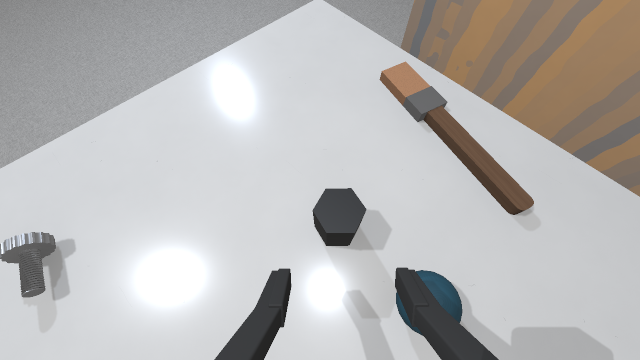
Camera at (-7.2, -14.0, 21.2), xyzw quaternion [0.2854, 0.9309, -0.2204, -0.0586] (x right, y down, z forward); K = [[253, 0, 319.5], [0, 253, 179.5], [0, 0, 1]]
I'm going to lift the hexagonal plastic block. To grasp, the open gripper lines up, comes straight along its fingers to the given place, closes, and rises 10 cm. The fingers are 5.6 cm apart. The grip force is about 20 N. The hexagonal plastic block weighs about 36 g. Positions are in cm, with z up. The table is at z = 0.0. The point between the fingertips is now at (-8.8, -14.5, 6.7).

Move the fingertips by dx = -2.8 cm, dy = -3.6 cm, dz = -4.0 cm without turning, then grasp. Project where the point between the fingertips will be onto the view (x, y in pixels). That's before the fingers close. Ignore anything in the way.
(340, 219)

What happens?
It's held firmly, and lifts cleanly.
